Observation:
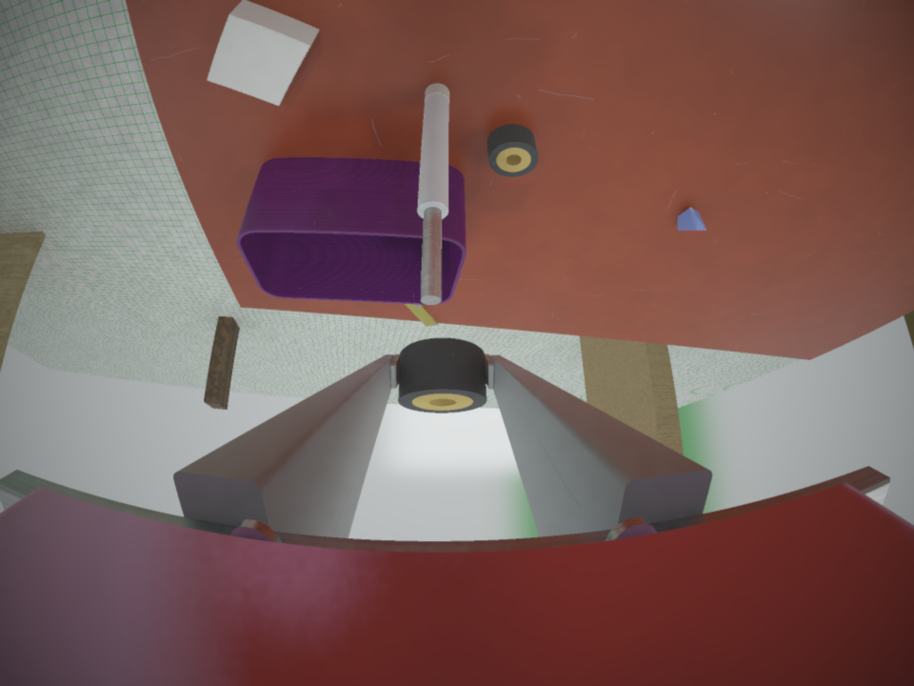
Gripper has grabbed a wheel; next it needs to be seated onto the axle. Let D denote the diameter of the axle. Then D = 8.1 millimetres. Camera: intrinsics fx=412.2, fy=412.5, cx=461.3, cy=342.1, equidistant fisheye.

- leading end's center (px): [442, 354]
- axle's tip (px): [430, 300]
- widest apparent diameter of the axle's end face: 20 px
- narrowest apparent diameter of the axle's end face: 9 px
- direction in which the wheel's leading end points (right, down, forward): [-0.02, -0.91, 0.41]
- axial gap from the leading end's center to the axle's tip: 21.8 mm
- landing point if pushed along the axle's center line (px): [442, 302]
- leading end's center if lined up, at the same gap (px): [430, 352]

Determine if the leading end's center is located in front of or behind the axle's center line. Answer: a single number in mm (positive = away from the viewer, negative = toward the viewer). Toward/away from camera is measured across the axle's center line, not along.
+1.7

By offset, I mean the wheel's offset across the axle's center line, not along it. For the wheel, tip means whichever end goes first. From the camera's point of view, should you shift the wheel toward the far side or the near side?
The near side

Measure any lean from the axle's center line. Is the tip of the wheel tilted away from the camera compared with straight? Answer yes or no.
yes

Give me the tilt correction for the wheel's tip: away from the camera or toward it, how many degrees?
Toward the camera, 2.9°
